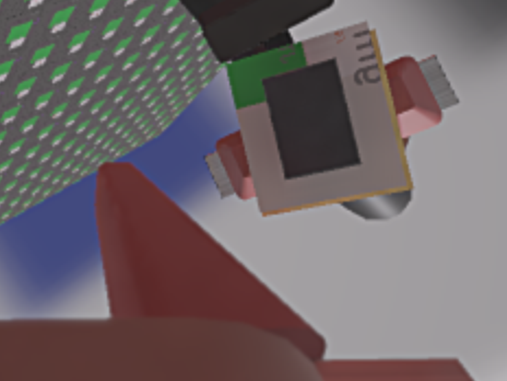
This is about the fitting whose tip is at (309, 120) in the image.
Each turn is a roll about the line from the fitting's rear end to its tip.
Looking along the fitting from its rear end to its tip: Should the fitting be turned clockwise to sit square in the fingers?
yes
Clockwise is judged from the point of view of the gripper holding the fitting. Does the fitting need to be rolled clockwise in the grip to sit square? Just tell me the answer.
yes
